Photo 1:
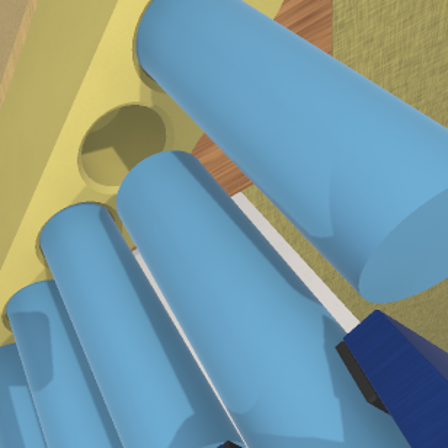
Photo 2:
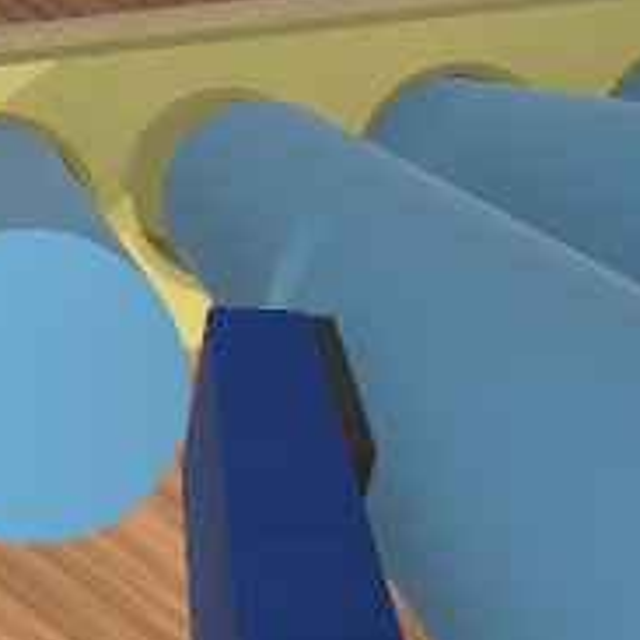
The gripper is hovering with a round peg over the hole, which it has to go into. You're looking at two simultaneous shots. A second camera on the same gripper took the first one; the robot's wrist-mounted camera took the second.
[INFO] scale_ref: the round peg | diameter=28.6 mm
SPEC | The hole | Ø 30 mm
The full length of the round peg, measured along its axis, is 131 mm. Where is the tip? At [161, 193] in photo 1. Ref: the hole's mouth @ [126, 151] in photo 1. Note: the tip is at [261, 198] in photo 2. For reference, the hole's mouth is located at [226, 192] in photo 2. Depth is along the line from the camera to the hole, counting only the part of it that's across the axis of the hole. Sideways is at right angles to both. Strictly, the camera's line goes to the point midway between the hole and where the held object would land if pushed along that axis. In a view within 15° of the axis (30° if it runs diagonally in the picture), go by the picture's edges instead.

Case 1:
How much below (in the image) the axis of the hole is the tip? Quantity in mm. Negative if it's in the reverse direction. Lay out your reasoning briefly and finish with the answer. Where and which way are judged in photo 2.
Tip at [261, 198], hole at [226, 192]
Gap along the axis ≈ 22.8 mm
Pushed straight in, it lands at [226, 176]
Its miss has a component of 15.6 px toward the top of the picture
Scale that way ≈ 6.14 px/mm
Offset = 15.6 / 6.14 = 2.5 mm
Final answer: -2.5

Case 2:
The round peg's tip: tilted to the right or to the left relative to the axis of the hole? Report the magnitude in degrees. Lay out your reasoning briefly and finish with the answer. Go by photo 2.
Tip at [261, 198]
50 mm back along its center line: [374, 302]
If it were straight, that would be at [382, 271]
The difference has a component of 6.1 px to the left
At about 9.81 px/mm, that's 6.1 / 9.81 = 0.6 mm
Its back end leans asin(0.6 / 50) = 1° that way, so its tip points to the right
Final answer: Right, 1°

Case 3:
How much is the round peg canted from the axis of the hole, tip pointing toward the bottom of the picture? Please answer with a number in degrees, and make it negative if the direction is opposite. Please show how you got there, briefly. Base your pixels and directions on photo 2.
Tip at [261, 198]
50 mm back along its center line: [374, 302]
If it were straight, that would be at [382, 271]
The difference has a component of 30.9 px toward the bottom of the picture
At about 9.57 px/mm, that's 30.9 / 9.57 = 3.2 mm
Its back end leans asin(3.2 / 50) = 4° that way, so its tip points toward the top of the picture
Final answer: -4
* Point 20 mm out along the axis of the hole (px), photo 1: [151, 185]
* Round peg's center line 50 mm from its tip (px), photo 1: [242, 310]
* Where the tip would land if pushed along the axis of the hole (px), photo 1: [132, 153]
